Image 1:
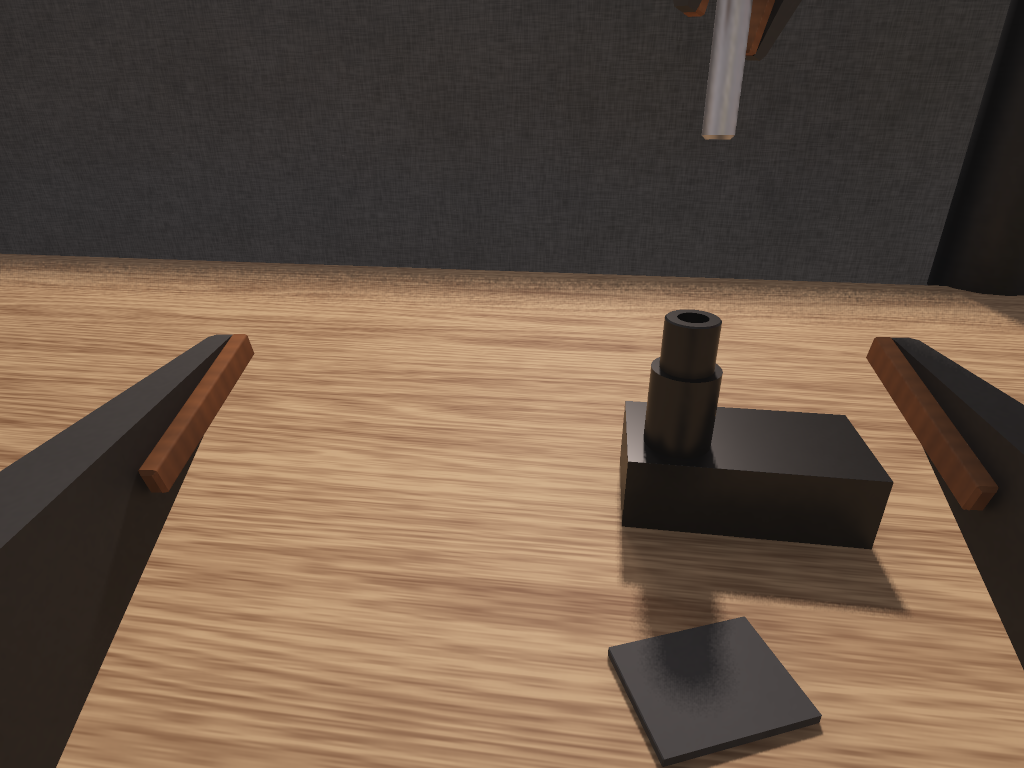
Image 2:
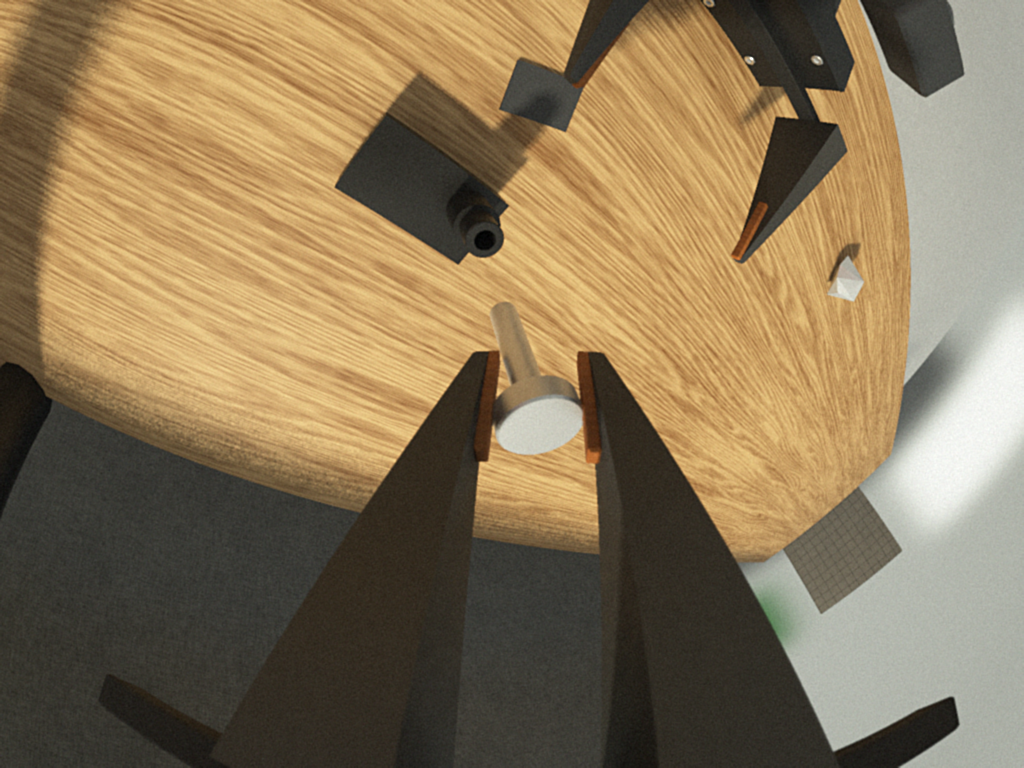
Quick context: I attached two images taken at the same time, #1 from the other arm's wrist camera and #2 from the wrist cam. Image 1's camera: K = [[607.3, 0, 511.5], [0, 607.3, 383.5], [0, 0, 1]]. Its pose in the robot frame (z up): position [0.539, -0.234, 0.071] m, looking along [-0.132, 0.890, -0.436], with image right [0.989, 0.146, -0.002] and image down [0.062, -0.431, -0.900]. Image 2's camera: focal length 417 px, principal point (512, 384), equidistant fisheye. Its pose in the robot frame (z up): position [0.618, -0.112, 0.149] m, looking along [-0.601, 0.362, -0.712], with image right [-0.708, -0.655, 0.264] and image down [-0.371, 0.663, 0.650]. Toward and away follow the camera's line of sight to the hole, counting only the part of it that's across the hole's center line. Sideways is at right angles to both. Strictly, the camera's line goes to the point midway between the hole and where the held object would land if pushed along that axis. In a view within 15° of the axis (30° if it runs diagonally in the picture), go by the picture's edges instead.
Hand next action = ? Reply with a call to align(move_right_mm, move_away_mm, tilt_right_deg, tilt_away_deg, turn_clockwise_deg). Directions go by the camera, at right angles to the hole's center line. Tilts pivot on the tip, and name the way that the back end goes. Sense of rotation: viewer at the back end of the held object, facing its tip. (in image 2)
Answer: align(5.1, -1.3, 4, -2, 0)
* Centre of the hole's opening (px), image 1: (693, 317)
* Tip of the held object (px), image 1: (717, 139)
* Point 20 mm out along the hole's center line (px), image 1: (704, 234)
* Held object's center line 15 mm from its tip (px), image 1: (727, 63)
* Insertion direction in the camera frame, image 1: [0.00, 0.90, 0.44]
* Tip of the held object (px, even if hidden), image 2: (502, 311)
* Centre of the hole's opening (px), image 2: (485, 240)
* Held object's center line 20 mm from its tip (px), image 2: (519, 362)
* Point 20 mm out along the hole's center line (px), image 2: (499, 265)
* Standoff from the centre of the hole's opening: 40 mm
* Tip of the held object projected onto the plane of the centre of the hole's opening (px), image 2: (473, 250)
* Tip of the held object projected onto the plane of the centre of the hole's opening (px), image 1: (694, 311)
